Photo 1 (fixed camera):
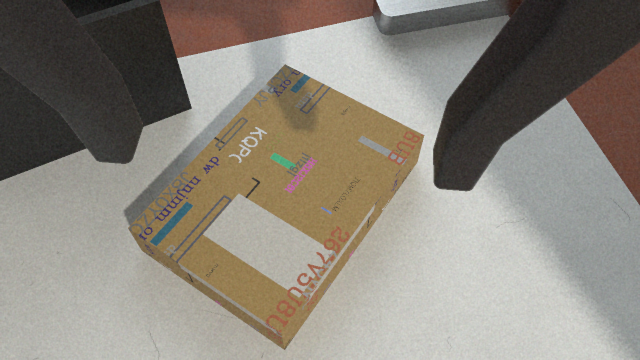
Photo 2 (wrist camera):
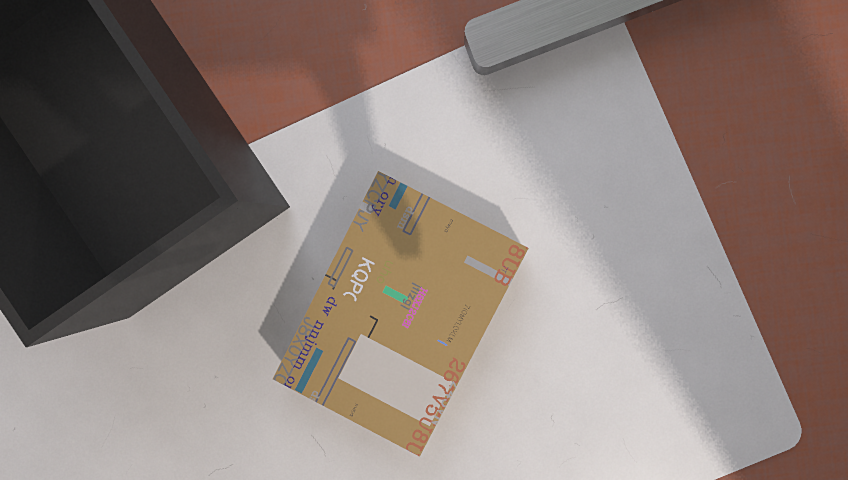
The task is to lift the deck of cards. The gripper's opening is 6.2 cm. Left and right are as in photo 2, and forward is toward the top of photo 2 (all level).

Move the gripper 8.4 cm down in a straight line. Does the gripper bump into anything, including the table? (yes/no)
yes
